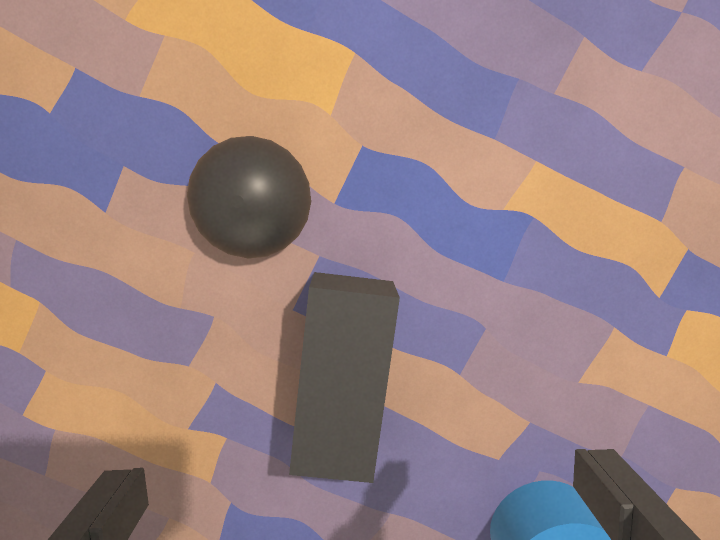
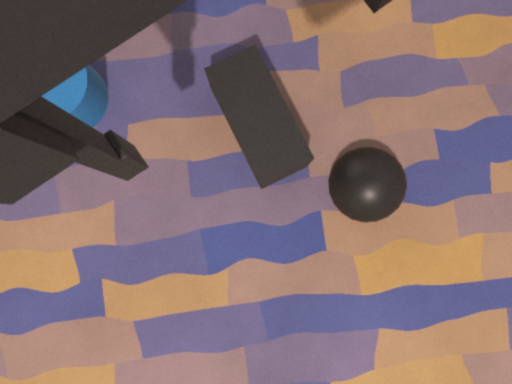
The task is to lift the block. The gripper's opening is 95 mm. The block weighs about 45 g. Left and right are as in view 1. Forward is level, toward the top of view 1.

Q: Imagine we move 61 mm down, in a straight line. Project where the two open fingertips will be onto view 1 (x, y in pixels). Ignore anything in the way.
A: (219, 374) and (493, 363)

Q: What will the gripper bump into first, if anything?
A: Nothing

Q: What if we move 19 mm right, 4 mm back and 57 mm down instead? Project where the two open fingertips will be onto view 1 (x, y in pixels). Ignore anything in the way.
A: (273, 390) and (553, 379)

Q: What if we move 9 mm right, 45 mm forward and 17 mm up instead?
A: (136, 311) and (690, 290)

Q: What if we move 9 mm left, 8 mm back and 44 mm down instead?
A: (178, 420) and (480, 407)

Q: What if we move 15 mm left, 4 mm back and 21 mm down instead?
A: (123, 451) and (481, 436)

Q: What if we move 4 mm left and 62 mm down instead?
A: (209, 373) and (482, 362)

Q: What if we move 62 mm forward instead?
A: (120, 205) and (599, 188)

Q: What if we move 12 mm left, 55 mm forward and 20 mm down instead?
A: (111, 226) and (505, 212)
